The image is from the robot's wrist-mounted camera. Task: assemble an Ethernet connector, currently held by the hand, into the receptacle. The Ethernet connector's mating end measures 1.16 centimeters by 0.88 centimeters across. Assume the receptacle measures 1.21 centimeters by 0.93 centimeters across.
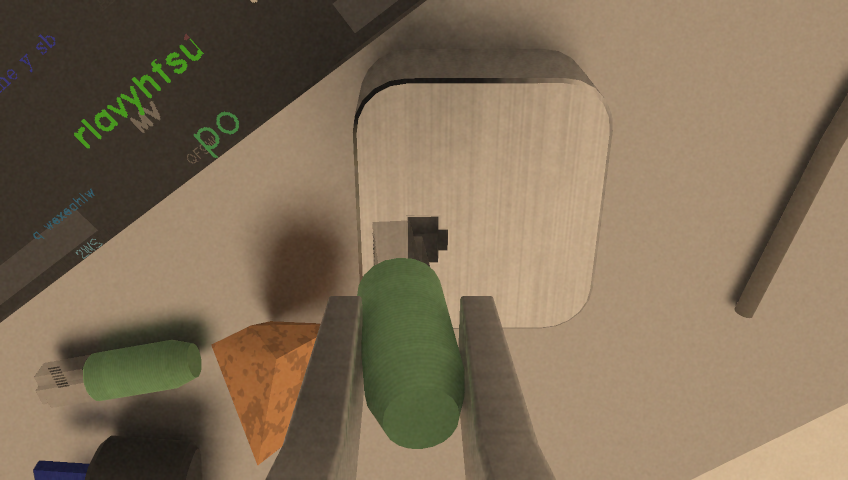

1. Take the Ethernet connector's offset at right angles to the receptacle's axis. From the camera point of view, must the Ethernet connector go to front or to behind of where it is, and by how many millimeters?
To behind, 17.1 mm
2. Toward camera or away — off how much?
17.1 mm toward the camera.
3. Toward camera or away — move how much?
17.1 mm away from the camera.
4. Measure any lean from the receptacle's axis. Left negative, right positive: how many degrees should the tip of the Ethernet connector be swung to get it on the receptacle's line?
6.1°
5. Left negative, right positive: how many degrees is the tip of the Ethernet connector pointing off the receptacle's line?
-6.1°
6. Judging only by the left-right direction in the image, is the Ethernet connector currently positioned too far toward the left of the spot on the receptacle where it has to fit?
Yes
